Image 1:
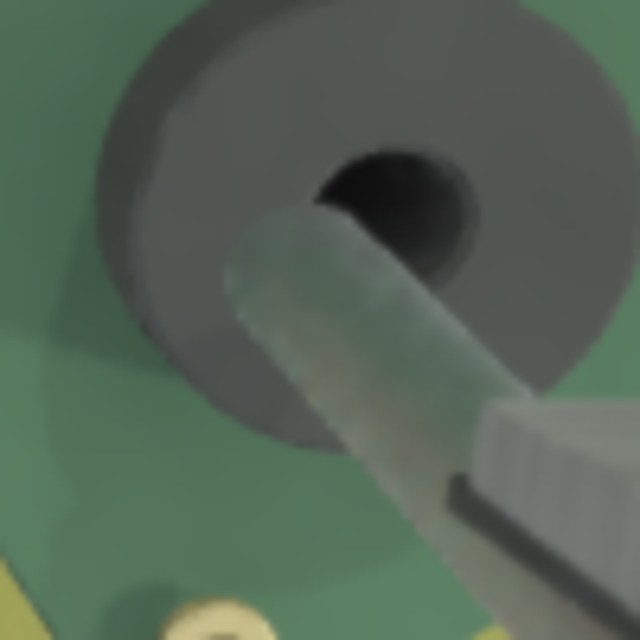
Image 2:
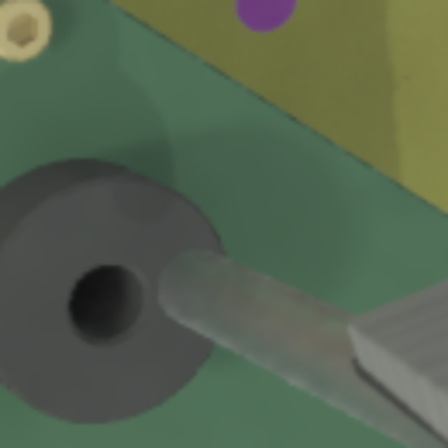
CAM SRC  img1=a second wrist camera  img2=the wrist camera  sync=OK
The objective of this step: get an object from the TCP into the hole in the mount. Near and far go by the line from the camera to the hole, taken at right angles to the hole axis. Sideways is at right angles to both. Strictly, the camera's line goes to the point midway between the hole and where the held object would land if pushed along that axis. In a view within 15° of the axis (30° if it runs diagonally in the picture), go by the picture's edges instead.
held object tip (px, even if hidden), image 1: (293, 267)
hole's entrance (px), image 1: (388, 225)
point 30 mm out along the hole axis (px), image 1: (635, 431)
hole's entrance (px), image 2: (109, 303)
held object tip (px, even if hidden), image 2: (190, 284)
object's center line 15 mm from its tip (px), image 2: (284, 330)
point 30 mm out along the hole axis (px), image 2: (314, 424)
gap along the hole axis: 4.8 mm
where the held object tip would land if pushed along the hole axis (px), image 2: (161, 269)
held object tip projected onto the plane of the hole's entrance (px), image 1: (264, 239)
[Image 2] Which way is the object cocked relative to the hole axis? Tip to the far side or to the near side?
far side
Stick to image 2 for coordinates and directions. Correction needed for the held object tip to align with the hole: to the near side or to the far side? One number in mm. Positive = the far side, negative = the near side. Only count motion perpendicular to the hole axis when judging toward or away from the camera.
-2.2
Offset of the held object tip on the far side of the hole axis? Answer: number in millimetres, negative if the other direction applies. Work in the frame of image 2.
2.2
